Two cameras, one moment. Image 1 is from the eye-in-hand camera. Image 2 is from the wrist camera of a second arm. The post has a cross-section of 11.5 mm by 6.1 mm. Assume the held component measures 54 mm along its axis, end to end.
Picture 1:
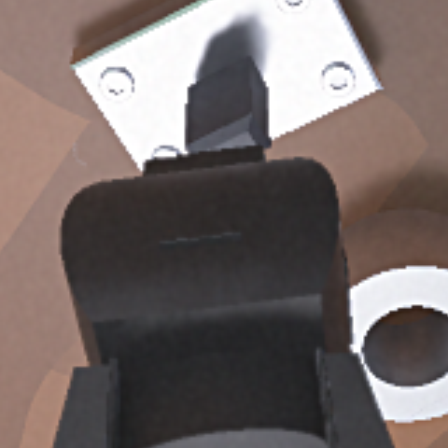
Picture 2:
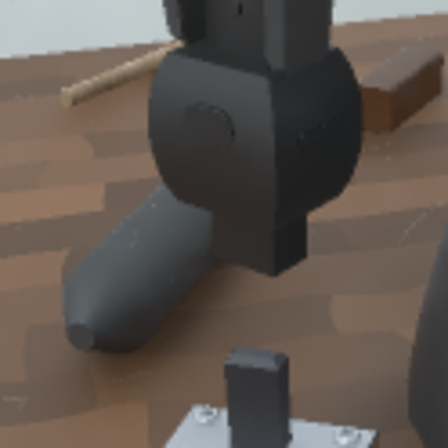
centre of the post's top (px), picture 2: (255, 352)
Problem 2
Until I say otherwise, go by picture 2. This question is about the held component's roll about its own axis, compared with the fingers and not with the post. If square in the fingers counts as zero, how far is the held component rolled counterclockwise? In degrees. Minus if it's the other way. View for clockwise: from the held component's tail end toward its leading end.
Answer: +5
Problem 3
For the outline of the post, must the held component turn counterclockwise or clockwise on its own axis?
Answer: counterclockwise
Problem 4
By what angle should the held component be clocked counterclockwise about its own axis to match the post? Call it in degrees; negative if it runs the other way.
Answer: +21
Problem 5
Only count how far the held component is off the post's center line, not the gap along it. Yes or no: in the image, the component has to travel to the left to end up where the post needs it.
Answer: Yes
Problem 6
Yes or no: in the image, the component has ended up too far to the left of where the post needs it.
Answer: No
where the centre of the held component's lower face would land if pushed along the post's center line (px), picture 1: (210, 122)
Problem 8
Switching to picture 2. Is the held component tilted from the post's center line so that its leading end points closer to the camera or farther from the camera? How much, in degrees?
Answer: 2 deg farther
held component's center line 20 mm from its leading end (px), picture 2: (256, 161)
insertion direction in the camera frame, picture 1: [-0.05, -0.61, 0.79]
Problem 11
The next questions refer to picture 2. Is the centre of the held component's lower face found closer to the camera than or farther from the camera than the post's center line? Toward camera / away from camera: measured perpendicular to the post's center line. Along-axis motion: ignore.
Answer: farther
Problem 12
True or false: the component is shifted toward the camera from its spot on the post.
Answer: False
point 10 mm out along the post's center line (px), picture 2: (252, 307)
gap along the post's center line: 18 mm
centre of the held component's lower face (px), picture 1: (208, 185)
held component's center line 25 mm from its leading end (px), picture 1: (213, 293)
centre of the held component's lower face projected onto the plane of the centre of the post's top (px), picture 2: (264, 340)
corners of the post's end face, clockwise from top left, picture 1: (196, 155), (247, 131), (257, 147), (207, 171)
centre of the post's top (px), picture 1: (227, 151)
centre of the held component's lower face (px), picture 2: (260, 257)
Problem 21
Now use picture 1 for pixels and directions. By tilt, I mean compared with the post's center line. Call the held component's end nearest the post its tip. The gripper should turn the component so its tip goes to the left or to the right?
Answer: So the tip goes to the right.
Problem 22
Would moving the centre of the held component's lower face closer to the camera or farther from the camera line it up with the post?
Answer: farther
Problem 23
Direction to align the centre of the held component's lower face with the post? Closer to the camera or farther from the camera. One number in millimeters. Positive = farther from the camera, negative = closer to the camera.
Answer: +5
